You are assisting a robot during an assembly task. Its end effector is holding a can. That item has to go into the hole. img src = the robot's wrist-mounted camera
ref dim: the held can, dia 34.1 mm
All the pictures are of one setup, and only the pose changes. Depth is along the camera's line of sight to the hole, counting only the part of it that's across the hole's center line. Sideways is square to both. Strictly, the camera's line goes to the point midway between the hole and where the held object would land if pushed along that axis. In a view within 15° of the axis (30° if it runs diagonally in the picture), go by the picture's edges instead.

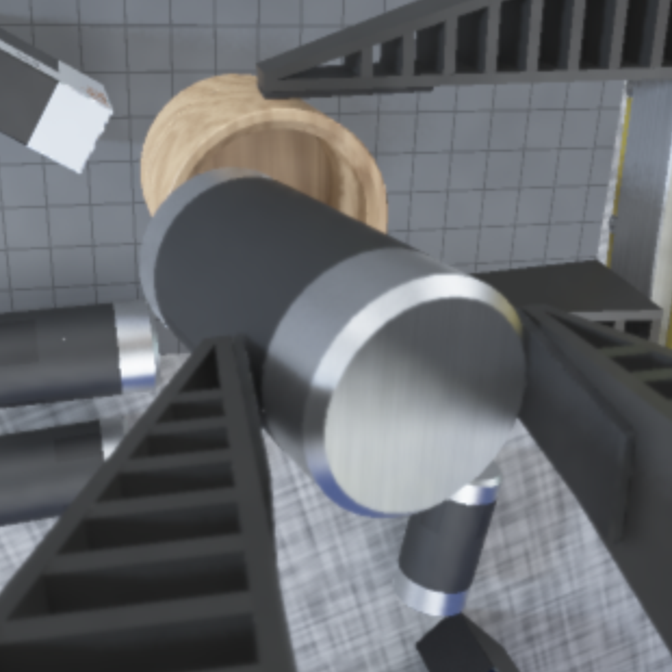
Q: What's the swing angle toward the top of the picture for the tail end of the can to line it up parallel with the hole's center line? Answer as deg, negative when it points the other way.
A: -1
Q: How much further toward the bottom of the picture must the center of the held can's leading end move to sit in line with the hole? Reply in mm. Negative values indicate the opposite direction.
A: -2
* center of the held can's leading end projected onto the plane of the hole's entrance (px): (214, 239)

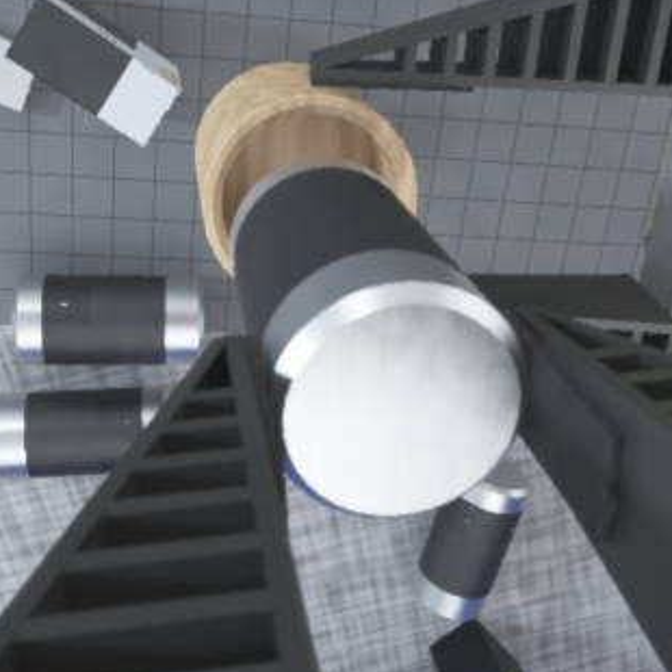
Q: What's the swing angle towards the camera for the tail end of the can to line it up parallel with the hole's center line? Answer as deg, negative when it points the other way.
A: 0
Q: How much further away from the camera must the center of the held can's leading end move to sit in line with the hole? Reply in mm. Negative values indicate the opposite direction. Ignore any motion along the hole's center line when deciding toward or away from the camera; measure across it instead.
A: 0
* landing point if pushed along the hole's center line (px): (302, 212)

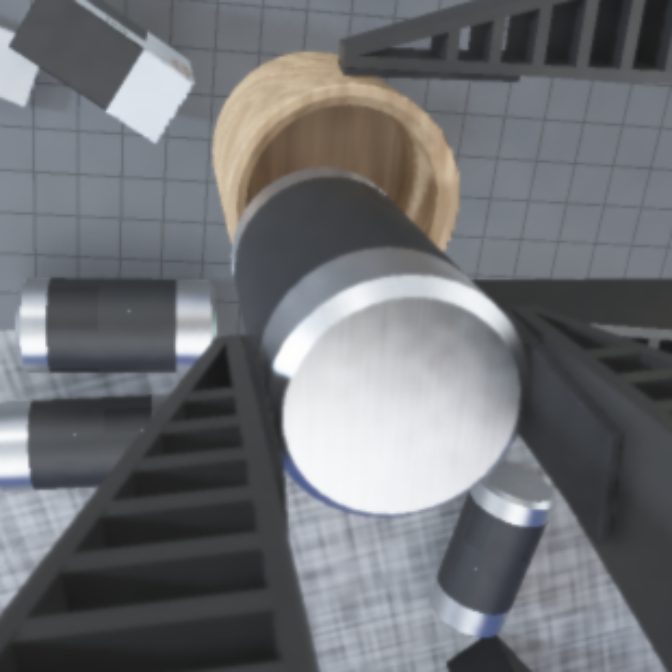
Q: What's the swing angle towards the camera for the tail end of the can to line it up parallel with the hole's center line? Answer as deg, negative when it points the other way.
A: -2
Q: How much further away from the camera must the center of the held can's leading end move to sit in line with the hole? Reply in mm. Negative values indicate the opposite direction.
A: -4
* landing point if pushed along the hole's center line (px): (315, 246)

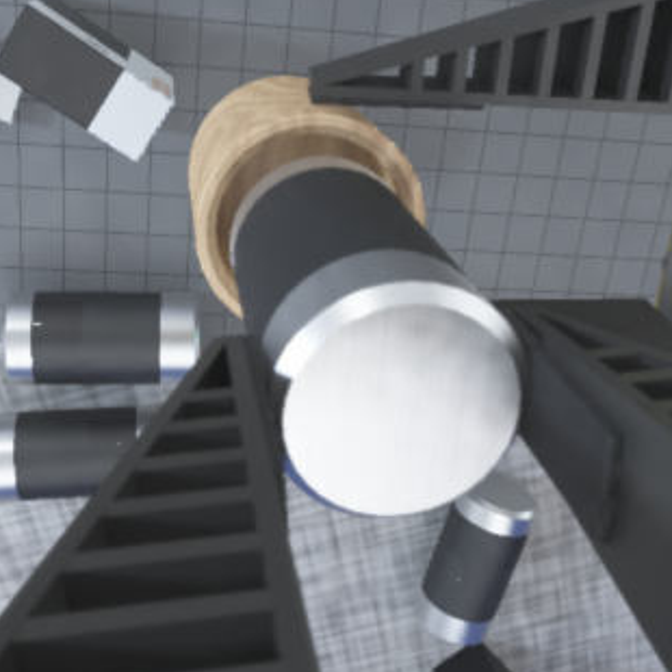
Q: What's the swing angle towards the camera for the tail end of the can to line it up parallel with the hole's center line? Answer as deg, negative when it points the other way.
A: 0
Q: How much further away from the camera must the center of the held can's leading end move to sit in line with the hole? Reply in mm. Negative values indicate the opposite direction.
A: 0
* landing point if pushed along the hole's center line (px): (312, 232)

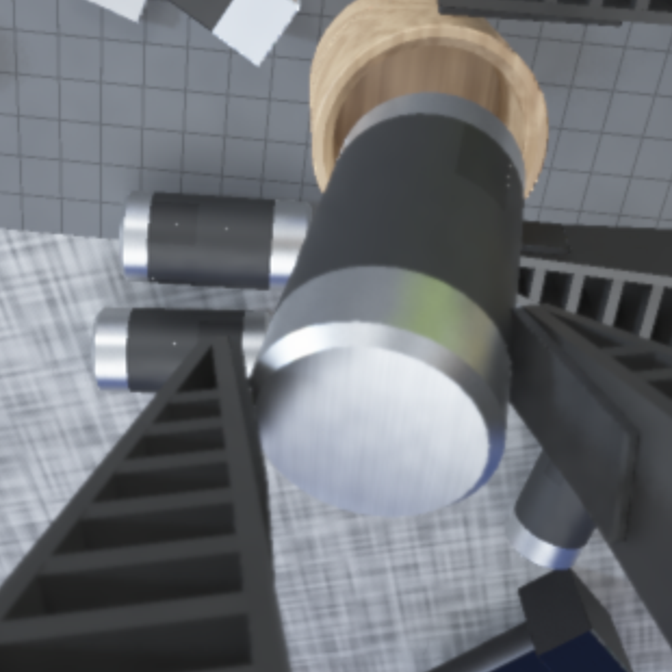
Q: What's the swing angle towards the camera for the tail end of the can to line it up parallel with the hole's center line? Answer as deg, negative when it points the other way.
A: 3
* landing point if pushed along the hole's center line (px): (421, 149)

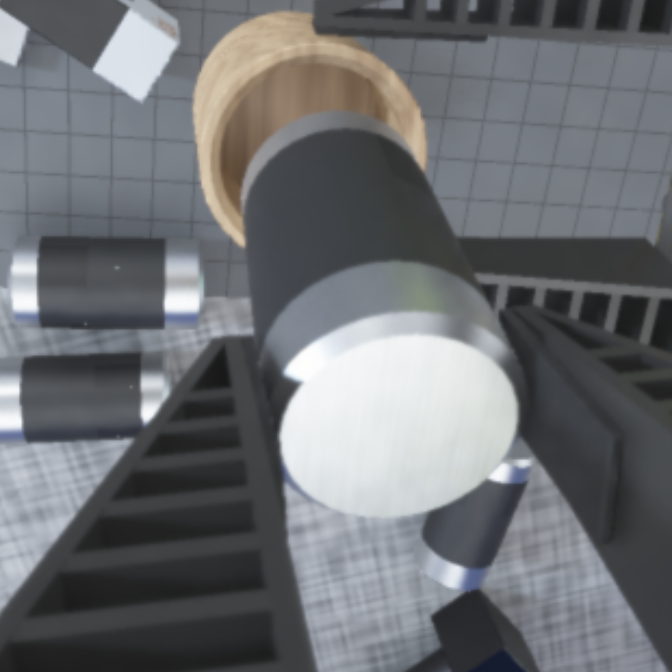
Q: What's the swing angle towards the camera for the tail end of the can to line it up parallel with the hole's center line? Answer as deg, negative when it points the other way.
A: 6
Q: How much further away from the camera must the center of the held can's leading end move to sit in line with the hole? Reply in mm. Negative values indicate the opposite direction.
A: -2
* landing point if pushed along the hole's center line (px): (319, 171)

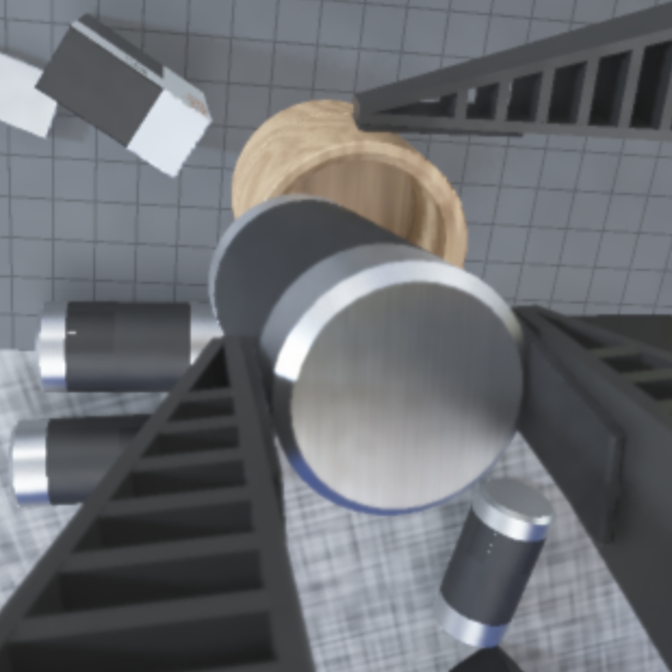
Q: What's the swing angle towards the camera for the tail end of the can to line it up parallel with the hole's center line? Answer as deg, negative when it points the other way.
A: -5
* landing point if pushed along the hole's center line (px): (286, 261)

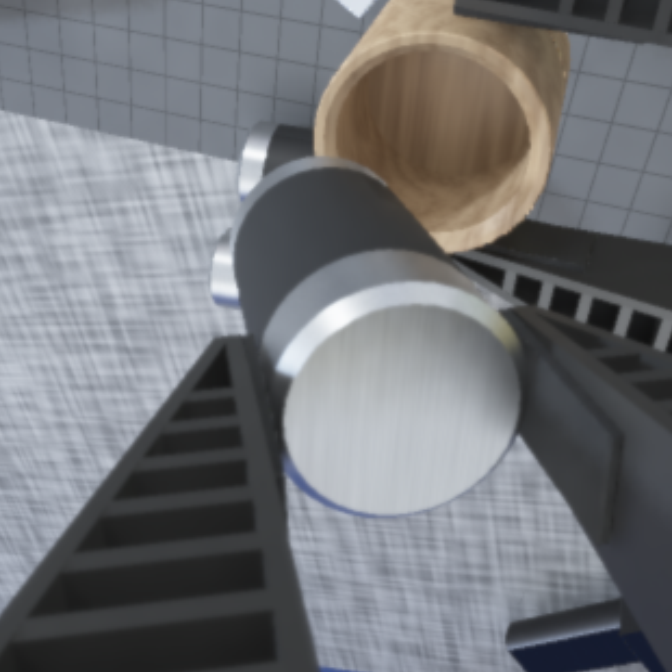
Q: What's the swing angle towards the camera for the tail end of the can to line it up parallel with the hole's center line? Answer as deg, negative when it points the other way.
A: -22
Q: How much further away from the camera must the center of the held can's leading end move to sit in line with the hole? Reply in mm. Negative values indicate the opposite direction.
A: -18
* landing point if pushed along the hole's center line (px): (340, 198)
